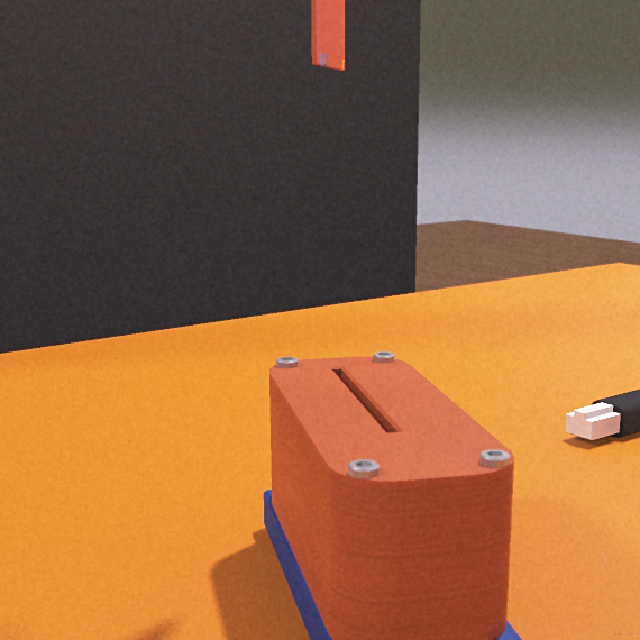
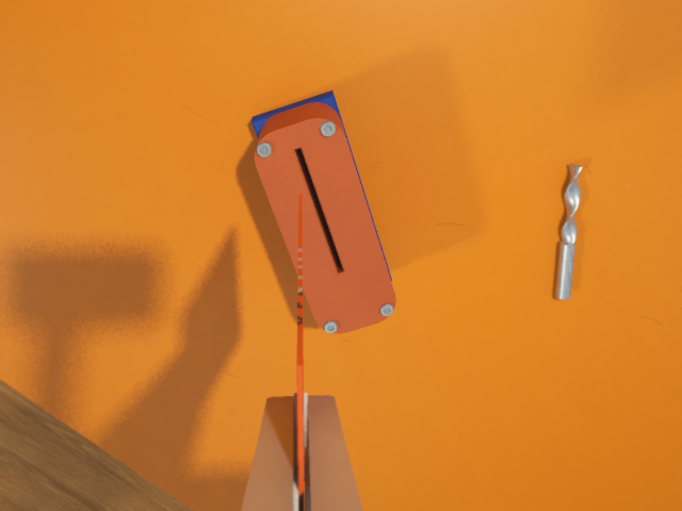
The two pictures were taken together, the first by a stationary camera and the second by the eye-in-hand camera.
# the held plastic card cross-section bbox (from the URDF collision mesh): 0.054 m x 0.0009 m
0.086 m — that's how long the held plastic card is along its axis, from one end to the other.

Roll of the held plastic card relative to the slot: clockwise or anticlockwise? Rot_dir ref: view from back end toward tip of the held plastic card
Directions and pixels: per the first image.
clockwise

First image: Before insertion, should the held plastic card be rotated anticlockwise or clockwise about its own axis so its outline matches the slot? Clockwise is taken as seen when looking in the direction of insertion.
anticlockwise

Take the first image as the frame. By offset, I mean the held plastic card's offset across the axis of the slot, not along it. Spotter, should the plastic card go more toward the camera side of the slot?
Yes
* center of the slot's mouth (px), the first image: [362, 395]
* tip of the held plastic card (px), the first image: [330, 67]
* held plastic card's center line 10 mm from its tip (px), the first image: [330, 18]
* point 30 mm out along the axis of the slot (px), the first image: [362, 266]
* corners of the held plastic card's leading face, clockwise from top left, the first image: [312, 64], [317, 64], [344, 70], [340, 70]
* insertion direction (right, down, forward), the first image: [-0.01, 0.96, 0.28]
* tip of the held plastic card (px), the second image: [301, 282]
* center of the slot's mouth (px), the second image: [320, 213]
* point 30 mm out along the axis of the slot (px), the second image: [322, 241]
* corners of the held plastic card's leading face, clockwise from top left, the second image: [298, 199], [302, 199], [303, 356], [300, 356]
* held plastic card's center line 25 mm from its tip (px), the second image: [301, 324]
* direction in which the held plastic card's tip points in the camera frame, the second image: [-0.06, -0.41, 0.91]
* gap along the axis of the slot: 72 mm
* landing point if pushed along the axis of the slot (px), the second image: [301, 203]
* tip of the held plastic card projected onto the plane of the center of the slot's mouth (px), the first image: [331, 389]
